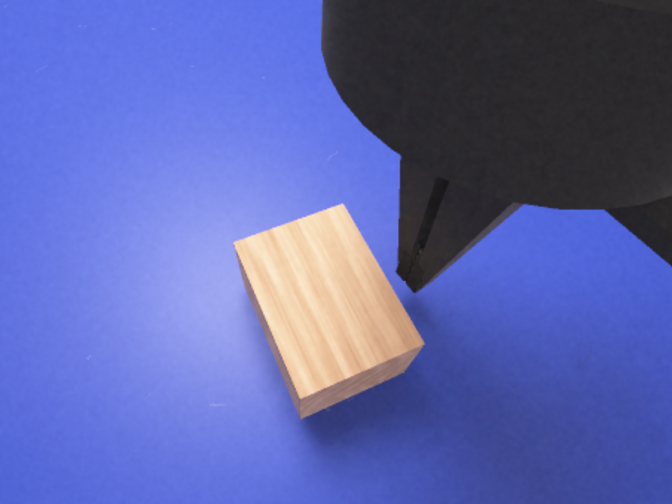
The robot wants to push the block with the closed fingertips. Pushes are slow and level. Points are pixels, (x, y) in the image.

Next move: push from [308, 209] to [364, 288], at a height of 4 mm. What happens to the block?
It slides, and turns clockwise by about 35° (seen from above).
